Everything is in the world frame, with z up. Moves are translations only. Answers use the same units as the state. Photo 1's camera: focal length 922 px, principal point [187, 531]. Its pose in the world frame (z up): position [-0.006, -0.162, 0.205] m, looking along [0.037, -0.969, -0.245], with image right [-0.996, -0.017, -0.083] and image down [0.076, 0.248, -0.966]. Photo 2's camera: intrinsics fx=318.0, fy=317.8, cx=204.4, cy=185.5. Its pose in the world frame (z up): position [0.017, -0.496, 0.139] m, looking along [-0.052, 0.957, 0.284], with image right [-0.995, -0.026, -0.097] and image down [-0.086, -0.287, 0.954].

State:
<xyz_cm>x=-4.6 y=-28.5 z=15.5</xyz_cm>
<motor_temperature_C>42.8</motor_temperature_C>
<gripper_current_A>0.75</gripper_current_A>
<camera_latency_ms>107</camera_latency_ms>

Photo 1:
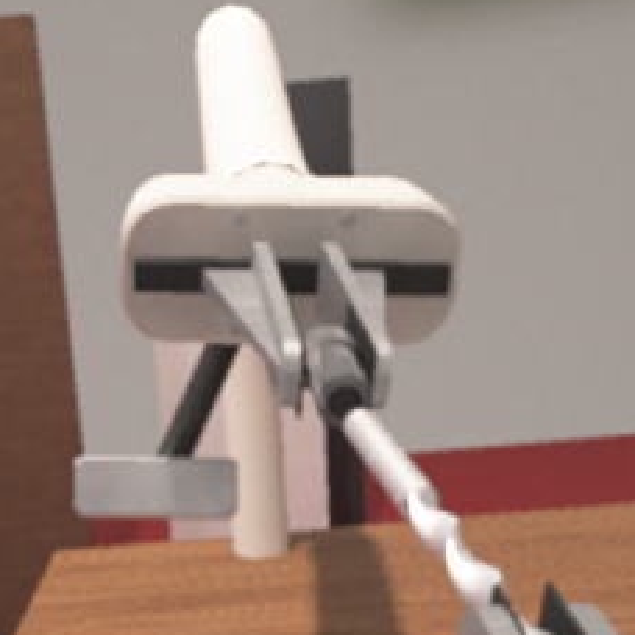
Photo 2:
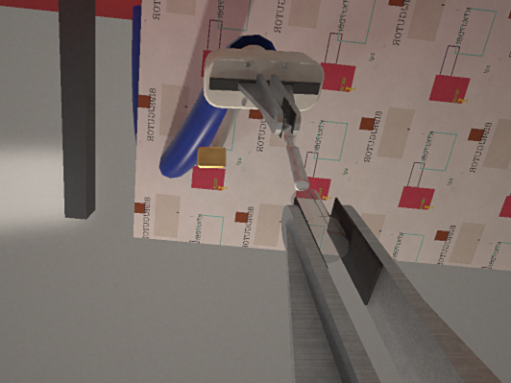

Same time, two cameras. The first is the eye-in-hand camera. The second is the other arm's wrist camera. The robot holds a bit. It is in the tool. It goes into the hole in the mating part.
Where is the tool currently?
x=-4.6 y=-28.5 z=15.5
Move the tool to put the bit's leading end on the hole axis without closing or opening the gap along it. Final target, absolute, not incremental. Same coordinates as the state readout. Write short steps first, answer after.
Now at x=-4.6 y=-28.5 z=15.5
Move by x=0.1 y=0.0 z=0.1
x: -4.6 + 0.1 = -4.5
y: -28.5 + 0.0 = -28.5
z: 15.5 + 0.1 = 15.6
=> x=-4.5 y=-28.5 z=15.6
